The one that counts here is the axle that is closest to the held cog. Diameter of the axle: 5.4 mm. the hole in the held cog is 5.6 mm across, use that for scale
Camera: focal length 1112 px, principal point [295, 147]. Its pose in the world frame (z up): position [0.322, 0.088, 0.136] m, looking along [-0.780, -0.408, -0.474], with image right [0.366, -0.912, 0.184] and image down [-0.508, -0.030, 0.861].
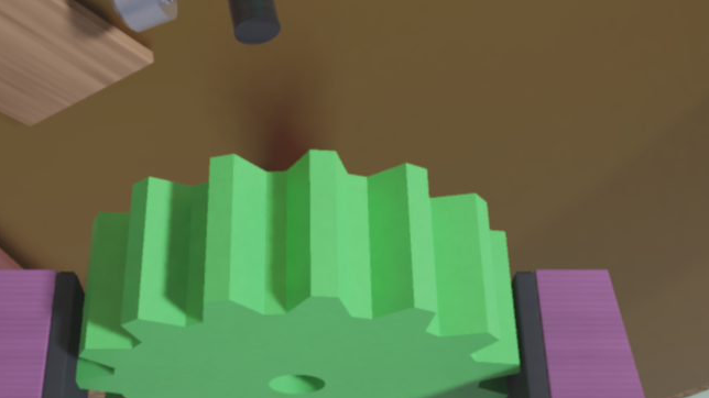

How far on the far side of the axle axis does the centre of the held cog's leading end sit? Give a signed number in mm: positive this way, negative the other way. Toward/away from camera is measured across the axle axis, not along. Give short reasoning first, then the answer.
Leading end at [297, 256], axle at [257, 30]
Gap along the axis ≈ 26.2 mm
Pushed straight on, it lands at [255, 52]
Its miss has a component of 21.0 px to the far side
Scale that way ≈ 4.87 px/mm
Offset = 21.0 / 4.87 = 4.3 mm
Answer: +4.3
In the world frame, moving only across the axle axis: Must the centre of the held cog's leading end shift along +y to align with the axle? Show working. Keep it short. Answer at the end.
Move right ≈ 0.7 mm, along [0.45, -0.89, 0.00]
Move to the far side ≈ -4.3 mm, along [-0.89, -0.45, 0.00]
y: 0.7 × -0.89 + -4.3 × -0.45 = 1.3 mm
Answer: yes
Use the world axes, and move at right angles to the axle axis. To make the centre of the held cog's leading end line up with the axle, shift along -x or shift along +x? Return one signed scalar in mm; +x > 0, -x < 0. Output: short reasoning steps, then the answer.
Move right ≈ 0.7 mm, along [0.45, -0.89, 0.00]
Move to the far side ≈ -4.3 mm, along [-0.89, -0.45, 0.00]
x: 0.7 × 0.45 + -4.3 × -0.89 = 4.1 mm
Answer: +4.1
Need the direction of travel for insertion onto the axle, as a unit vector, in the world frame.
[0.00, 0.00, -1.00]
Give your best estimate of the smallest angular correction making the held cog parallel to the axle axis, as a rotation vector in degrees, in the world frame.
[11, 2, 0]
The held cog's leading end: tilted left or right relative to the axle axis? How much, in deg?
right, 10 deg
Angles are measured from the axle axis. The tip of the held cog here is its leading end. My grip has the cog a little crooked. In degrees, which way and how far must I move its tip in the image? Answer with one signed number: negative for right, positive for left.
10°
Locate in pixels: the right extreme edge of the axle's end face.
[280, 26]
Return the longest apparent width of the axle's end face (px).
47 px
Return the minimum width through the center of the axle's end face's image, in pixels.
27 px
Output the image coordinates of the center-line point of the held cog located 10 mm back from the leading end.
[297, 345]
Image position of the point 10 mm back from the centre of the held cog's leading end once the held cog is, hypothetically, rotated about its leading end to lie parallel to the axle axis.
[315, 345]
